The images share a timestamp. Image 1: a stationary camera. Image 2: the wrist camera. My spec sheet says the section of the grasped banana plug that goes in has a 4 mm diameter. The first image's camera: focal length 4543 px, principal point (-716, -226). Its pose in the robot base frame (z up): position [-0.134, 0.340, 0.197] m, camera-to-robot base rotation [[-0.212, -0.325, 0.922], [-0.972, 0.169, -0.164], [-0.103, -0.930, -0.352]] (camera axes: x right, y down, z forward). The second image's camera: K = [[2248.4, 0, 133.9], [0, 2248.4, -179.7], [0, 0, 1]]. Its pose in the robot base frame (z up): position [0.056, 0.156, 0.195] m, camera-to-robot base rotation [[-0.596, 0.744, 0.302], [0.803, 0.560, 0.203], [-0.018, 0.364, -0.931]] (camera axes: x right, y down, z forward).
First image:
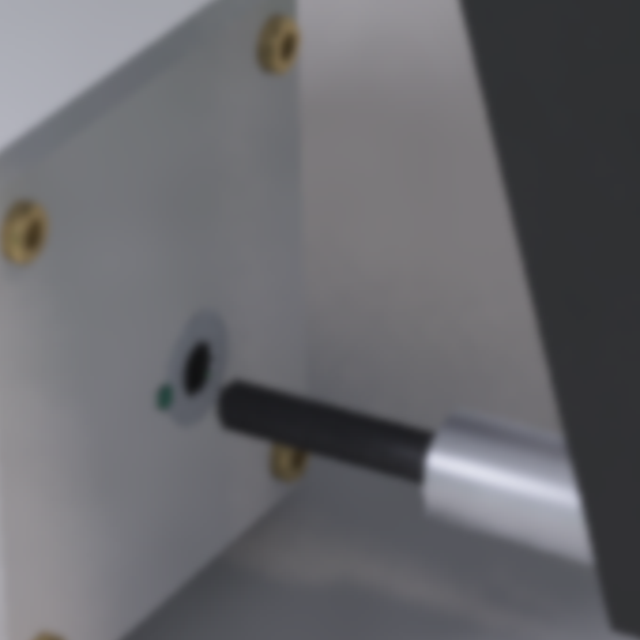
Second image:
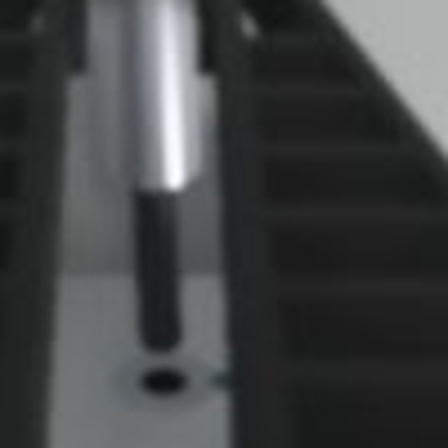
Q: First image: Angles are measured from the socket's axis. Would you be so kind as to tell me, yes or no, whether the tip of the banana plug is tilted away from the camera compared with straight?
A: No

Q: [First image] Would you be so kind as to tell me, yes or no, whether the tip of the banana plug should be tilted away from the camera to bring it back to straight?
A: Yes
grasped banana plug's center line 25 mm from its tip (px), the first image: (541, 489)
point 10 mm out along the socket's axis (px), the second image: (164, 284)
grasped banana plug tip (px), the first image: (224, 402)

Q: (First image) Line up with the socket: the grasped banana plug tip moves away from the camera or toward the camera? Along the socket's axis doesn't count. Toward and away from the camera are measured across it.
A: toward
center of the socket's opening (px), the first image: (197, 368)

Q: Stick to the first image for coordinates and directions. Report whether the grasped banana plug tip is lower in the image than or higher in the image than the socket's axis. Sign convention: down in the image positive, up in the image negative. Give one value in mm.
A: 1.9

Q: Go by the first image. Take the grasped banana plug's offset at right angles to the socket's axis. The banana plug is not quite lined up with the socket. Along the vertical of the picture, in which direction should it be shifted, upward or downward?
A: Upward
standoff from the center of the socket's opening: 2.1 mm
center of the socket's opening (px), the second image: (163, 382)
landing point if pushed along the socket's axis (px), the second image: (160, 366)
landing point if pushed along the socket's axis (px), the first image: (200, 395)
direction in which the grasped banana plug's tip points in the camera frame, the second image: [0.04, 0.94, 0.34]
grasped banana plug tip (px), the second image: (161, 346)
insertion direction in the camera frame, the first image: [-0.75, -0.16, 0.64]

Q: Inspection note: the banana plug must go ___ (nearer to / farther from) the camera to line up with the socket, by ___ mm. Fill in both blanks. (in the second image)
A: Nearer to, 2.4 mm

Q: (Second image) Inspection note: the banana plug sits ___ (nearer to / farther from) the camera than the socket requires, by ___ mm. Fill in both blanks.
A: Farther from, 2.4 mm
